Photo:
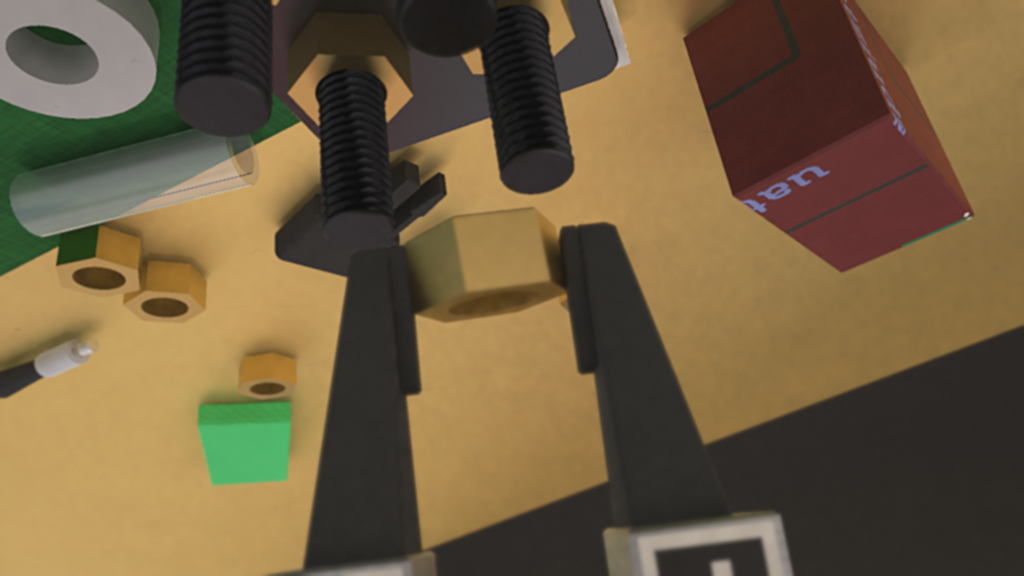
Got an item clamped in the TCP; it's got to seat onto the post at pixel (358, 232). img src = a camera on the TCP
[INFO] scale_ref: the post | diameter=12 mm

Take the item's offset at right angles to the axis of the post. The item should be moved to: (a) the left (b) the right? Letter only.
a
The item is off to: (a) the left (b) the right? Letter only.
b
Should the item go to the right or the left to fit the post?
It should go to the left.
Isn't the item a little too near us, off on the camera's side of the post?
Yes
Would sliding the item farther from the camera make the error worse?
No
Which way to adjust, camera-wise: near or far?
Far.
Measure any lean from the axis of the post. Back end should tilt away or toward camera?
toward
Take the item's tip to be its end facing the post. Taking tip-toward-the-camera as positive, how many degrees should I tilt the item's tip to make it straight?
-15 degrees
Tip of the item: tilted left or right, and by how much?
Left by 4°
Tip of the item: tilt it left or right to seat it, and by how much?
Right by 4°
